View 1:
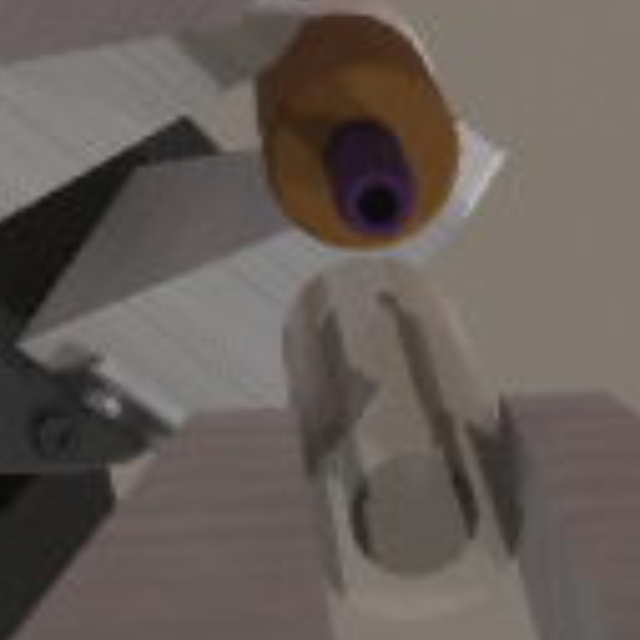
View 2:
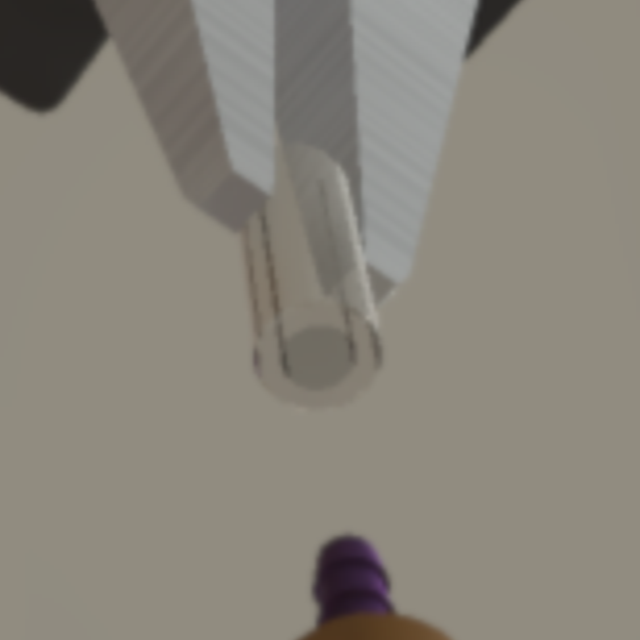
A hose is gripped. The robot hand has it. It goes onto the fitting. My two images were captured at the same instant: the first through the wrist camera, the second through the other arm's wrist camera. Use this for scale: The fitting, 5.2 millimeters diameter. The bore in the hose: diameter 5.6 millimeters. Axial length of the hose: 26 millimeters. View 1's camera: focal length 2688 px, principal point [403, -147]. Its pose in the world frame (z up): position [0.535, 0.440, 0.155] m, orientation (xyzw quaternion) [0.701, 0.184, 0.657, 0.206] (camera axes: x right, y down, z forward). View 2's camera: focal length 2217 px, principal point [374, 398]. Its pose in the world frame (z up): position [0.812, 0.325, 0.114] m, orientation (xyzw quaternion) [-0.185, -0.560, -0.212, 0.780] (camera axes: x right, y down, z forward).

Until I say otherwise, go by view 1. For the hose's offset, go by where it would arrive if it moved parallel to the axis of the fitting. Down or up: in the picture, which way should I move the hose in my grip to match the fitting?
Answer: up
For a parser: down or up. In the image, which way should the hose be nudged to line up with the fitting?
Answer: up
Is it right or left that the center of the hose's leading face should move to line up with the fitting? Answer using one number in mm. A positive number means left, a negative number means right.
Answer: -2.0
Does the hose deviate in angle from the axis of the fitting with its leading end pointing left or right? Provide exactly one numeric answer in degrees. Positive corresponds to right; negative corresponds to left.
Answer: 0
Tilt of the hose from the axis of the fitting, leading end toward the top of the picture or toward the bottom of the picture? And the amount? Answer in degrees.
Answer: 0°
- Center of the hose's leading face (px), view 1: [370, 342]
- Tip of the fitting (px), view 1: [378, 205]
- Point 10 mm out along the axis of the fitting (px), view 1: [391, 246]
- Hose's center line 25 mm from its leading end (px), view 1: [411, 504]
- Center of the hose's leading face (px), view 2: [318, 358]
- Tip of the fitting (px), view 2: [346, 559]
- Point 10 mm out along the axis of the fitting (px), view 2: [332, 475]
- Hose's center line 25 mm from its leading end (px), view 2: [292, 202]
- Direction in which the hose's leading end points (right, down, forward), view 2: [0.11, 0.54, -0.84]
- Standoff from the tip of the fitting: 20.8 mm
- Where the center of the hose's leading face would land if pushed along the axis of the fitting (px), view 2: [346, 521]
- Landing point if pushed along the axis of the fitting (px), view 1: [346, 244]
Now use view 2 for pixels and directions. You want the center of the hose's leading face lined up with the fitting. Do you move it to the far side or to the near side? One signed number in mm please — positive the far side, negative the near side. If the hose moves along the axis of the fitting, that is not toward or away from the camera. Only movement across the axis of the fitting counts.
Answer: 3.1
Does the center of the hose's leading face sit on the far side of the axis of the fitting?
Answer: No
